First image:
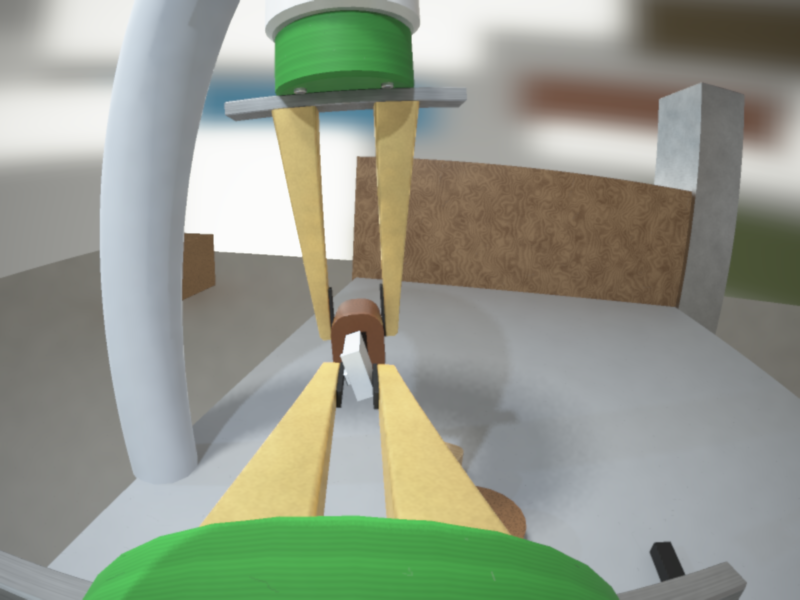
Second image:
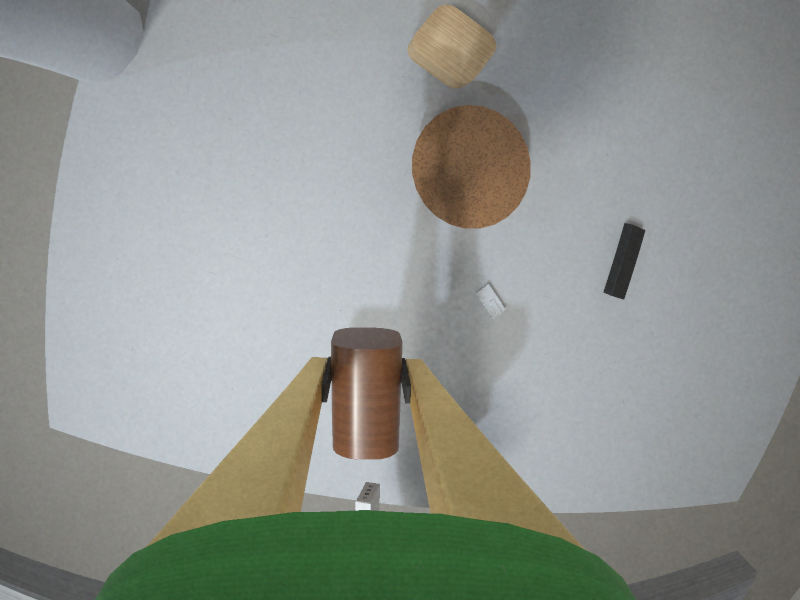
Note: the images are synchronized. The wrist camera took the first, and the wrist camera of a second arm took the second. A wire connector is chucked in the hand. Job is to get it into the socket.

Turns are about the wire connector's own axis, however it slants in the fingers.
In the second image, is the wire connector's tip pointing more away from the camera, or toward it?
toward

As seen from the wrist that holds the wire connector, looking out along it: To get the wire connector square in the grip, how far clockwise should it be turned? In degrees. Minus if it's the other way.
21
